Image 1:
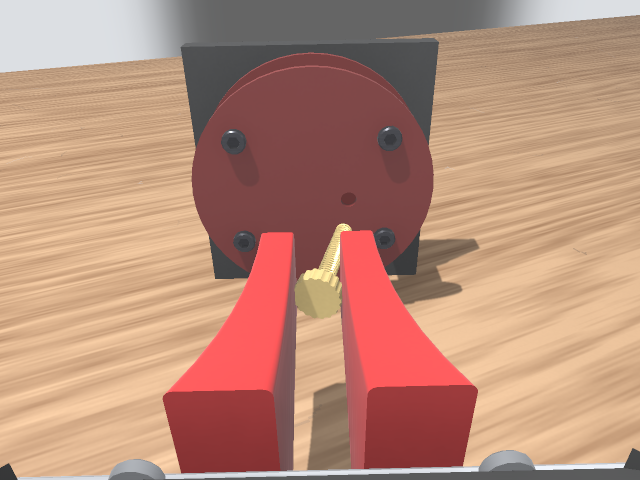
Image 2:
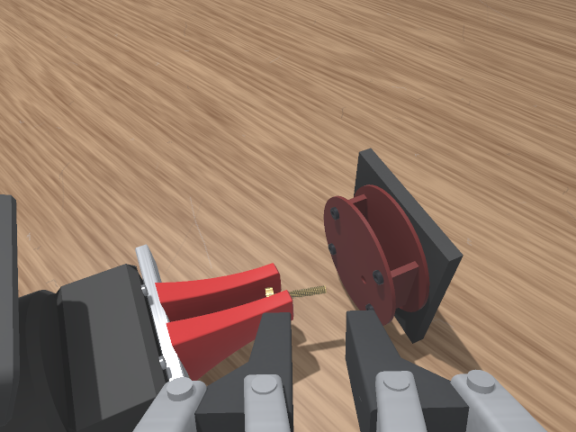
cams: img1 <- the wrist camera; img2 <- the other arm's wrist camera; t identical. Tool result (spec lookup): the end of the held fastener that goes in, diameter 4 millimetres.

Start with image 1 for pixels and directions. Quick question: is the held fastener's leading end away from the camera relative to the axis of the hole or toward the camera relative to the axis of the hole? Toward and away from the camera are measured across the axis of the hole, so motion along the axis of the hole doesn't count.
Toward
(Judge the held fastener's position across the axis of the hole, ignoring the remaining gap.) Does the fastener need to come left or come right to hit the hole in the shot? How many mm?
Right, 2 mm
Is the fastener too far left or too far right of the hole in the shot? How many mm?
Left, 2 mm
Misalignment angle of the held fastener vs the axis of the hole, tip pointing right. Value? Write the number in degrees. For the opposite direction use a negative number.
+14
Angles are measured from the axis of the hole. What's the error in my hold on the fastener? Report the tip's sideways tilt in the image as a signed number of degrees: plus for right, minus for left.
14°
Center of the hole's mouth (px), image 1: (348, 199)
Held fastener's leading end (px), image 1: (344, 230)
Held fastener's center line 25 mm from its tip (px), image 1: (319, 292)
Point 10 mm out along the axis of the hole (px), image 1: (351, 216)
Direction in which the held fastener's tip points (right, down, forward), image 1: [0.23, -0.50, 0.84]
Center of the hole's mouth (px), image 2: (363, 279)
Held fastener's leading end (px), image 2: (325, 289)
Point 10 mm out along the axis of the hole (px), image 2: (344, 287)
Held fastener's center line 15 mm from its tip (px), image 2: (293, 294)
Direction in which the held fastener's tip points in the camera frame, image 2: [0.99, -0.14, 0.08]
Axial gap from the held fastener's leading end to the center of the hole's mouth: 19 mm
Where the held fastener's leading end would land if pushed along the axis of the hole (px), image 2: (361, 274)
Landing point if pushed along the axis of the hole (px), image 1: (340, 196)
